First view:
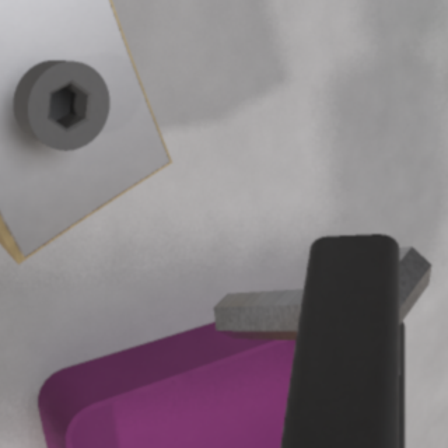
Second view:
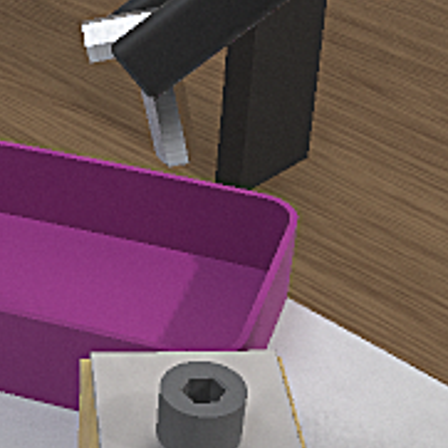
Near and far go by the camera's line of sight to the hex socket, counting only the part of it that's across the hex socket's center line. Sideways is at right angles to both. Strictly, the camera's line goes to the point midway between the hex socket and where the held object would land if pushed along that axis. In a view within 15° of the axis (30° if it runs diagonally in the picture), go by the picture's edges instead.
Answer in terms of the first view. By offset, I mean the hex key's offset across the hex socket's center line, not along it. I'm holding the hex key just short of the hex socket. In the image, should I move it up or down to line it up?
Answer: up
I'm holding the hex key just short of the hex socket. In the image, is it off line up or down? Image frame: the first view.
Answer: down
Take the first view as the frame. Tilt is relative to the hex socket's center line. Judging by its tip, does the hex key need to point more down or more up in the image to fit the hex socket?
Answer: up
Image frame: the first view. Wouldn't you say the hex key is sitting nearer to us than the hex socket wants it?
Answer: No
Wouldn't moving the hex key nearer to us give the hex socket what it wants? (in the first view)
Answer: Yes
